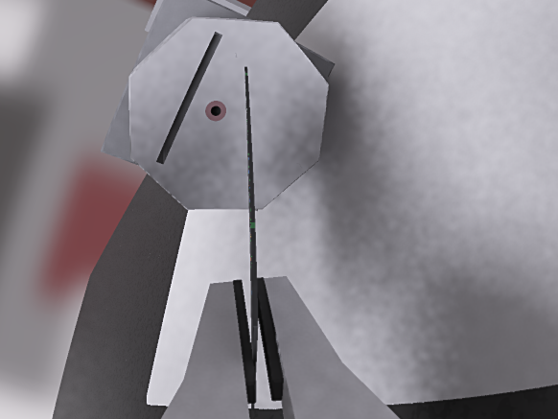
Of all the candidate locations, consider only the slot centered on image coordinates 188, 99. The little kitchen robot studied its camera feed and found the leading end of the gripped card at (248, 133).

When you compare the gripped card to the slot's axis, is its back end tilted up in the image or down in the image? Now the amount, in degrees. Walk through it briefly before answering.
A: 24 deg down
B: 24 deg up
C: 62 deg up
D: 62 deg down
Tip at (248, 133)
50 mm back along its center line: (252, 250)
If it were straight, that would be at (288, 184)
The difference has a component of 73.4 px down in the image
At about 3.57 px/mm, that's 73.4 / 3.57 = 20.6 mm
Its back end leans asin(20.6 / 50) = 24° that way, so its tip points up in the image
Answer: A
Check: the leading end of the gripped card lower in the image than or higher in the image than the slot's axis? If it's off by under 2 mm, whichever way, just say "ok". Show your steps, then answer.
Tip at (248, 133), slot at (188, 99)
Gap along the axis ≈ 21.5 mm
Pushed straight in, it lands at (237, 121)
Its miss has a component of 22.7 px down in the image
Scale that way ≈ 2.49 px/mm
Offset = 22.7 / 2.49 = 9.1 mm
Answer: Lower
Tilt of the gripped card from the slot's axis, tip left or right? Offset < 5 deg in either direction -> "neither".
Right
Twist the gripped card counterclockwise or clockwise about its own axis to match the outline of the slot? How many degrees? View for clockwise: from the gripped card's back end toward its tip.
30 deg clockwise
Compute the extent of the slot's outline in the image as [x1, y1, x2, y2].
[156, 31, 222, 164]
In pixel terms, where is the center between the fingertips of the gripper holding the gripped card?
(248, 289)
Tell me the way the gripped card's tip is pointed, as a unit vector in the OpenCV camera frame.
[0.04, -0.81, 0.58]
